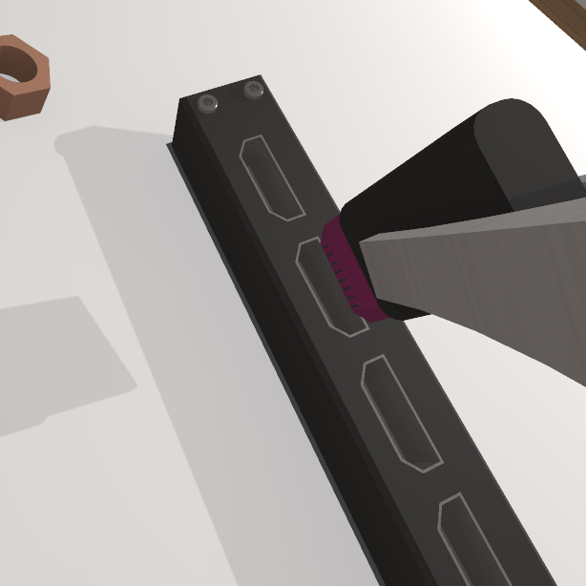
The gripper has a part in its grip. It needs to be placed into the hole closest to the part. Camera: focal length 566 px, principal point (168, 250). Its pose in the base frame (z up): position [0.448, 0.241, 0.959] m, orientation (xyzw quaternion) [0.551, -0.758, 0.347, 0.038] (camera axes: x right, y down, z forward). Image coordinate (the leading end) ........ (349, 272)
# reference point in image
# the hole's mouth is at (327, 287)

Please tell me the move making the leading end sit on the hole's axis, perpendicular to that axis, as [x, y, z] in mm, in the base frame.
[0.2, 1.5, -0.6]
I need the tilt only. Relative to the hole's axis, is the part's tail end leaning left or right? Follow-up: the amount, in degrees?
right, 4°
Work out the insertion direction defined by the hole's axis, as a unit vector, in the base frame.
[0.00, -0.39, -0.92]
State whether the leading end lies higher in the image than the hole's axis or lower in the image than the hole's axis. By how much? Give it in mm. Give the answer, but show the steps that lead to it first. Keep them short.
Leading end at (349, 272), hole at (327, 287)
Gap along the axis ≈ 9.4 mm
Pushed straight in, it lands at (333, 286)
Its miss has a component of 1.6 px up in the image
Scale that way ≈ 4.06 px/mm
Offset = 1.6 / 4.06 = 0.4 mm
So: higher, 0.4 mm
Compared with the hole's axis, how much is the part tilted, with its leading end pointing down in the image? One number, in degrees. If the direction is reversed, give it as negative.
-8
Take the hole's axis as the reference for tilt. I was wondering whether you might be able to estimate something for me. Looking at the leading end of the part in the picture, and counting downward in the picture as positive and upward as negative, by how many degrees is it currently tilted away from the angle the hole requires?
-8°
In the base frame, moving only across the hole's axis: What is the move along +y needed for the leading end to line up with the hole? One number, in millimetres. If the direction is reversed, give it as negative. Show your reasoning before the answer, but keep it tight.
Move right ≈ -1.6 mm, along [-0.39, -0.85, 0.36]
Move down in the image ≈ 0.4 mm, along [-0.92, 0.36, -0.15]
y: -1.6 × -0.85 + 0.4 × 0.36 = 1.5 mm
So: +1.5
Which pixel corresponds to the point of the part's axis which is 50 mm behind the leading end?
(521, 195)
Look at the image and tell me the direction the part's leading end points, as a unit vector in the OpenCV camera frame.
[-0.16, 0.24, 0.96]
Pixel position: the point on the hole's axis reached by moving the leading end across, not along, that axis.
(342, 273)
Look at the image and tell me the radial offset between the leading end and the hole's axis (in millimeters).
1.6 mm
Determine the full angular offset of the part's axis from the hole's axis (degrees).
9°
